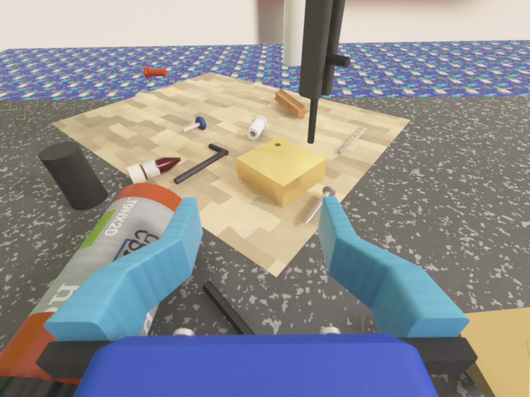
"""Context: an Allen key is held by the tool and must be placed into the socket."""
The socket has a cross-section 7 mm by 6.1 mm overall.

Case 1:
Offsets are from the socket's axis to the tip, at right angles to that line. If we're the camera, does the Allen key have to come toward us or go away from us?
away from us
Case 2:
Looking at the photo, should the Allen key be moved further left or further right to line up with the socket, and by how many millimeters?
Further left, 29.2 mm
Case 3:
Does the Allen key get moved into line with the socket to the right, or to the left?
left
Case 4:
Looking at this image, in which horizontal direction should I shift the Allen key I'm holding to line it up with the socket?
To the left.
